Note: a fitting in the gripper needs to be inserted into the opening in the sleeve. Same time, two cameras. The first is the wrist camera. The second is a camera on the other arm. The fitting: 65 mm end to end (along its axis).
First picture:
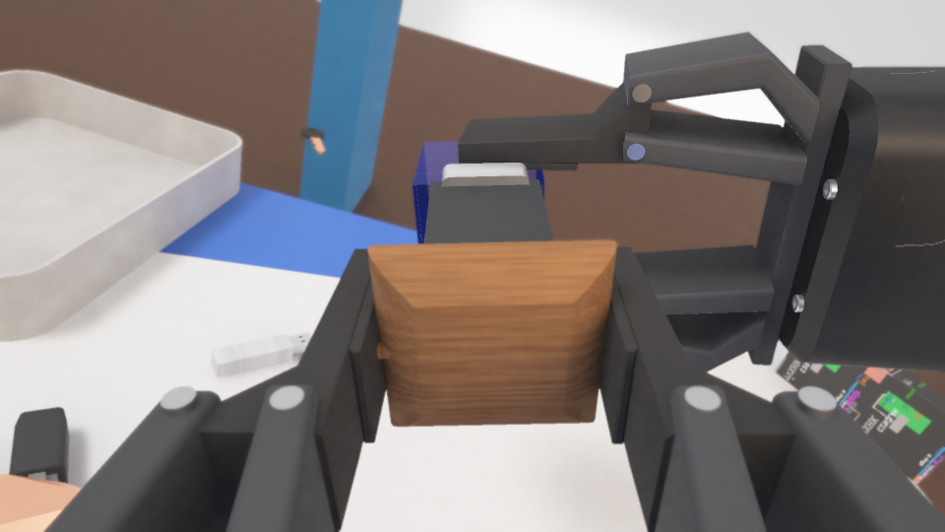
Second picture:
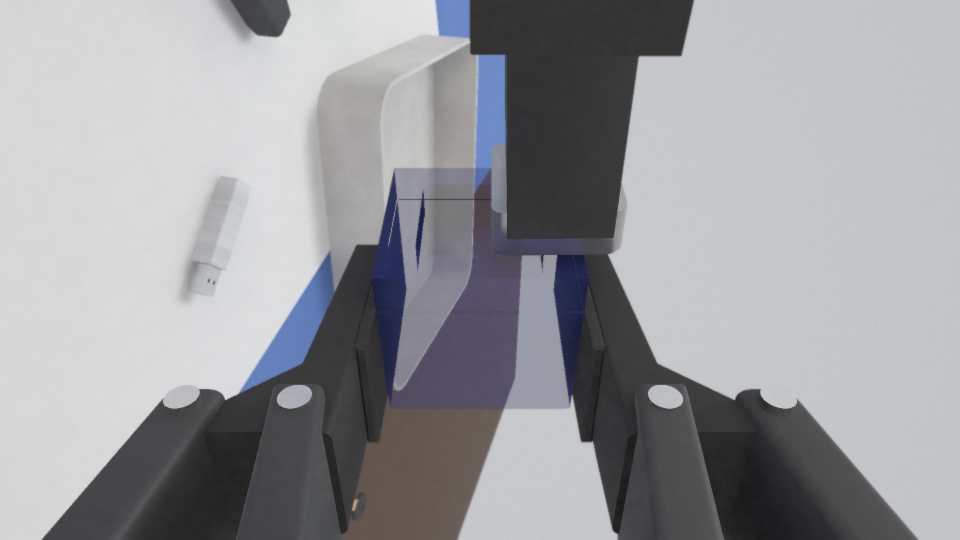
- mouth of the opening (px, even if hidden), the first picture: [480, 241]
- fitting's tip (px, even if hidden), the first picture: [484, 199]
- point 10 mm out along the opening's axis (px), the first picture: [479, 259]
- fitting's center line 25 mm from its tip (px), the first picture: [487, 247]
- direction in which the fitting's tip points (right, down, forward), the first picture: [-0.01, -0.54, 0.84]
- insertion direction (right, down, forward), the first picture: [0.02, -0.52, 0.86]
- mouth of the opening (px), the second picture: [479, 216]
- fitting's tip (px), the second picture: [552, 218]
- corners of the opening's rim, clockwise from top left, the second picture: [423, 184], [536, 184], [545, 254], [414, 254]
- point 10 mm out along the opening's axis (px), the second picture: [479, 168]
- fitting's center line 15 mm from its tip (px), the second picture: [556, 144]
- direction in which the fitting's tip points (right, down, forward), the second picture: [0.03, 0.75, 0.66]
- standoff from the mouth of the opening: 0.8 mm
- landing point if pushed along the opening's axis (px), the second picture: [552, 221]
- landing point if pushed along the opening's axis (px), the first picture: [484, 198]
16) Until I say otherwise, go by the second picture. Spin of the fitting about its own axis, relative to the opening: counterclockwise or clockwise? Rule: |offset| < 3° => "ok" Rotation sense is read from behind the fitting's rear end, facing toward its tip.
ok
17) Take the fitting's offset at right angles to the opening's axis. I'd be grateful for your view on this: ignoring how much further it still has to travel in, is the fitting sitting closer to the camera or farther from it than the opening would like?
closer
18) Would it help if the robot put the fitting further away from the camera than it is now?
Yes
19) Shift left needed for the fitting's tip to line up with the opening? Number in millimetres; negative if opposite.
13.2
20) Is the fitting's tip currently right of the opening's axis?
yes
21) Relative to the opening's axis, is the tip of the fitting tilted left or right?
right
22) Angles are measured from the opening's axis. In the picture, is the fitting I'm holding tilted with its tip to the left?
No
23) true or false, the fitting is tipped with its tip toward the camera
false
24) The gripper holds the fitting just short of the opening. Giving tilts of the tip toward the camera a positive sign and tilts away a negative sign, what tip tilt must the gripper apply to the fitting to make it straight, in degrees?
+2°
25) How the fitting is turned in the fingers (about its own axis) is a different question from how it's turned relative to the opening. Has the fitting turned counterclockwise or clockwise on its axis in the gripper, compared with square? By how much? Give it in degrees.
0°
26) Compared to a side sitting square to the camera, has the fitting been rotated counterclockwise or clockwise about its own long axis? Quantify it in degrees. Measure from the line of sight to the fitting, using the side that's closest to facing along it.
6° counterclockwise
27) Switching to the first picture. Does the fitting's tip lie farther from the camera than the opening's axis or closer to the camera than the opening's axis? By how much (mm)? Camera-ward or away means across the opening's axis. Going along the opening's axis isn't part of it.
13.2 mm closer
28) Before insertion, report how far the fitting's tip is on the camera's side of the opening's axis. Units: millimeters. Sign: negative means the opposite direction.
13.2
